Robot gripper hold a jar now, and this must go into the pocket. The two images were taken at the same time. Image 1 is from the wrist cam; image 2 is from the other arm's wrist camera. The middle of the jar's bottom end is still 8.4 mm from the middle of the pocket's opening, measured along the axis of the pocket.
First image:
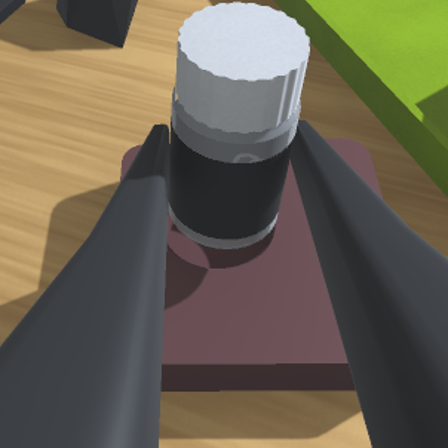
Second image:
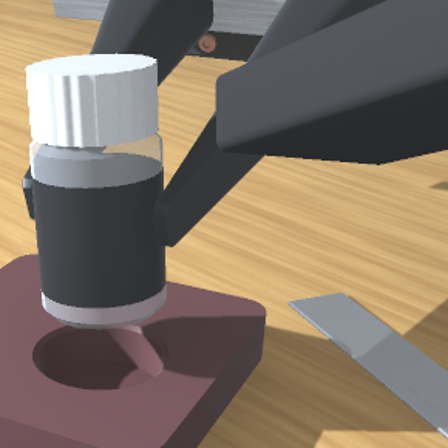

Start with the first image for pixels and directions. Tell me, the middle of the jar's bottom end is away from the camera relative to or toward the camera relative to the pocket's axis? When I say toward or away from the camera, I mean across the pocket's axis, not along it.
toward
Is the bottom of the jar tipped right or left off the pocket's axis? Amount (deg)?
left, 4°
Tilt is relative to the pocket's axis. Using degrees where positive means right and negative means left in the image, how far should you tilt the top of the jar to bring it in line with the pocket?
-4°
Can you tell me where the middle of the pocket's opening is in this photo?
(216, 222)
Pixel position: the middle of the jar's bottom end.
(221, 210)
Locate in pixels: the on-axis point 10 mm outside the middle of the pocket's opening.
(216, 193)
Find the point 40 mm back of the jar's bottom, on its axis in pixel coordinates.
(239, 70)
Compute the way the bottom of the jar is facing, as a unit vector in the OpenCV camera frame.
[-0.01, 0.70, 0.71]
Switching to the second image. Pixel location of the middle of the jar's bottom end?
(104, 307)
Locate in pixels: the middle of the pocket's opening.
(100, 353)
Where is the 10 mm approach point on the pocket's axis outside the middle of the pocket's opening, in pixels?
(100, 308)
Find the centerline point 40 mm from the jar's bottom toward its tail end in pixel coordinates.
(93, 104)
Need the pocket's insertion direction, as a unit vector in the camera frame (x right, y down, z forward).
[0.00, 0.88, 0.47]
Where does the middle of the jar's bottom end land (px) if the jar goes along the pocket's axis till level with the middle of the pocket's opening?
(104, 344)
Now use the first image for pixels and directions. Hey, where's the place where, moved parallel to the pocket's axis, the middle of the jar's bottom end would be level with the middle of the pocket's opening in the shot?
(221, 234)
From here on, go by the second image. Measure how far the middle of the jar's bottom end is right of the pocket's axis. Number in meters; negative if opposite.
0.0008
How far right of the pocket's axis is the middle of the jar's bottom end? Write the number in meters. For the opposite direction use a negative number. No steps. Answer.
0.0008
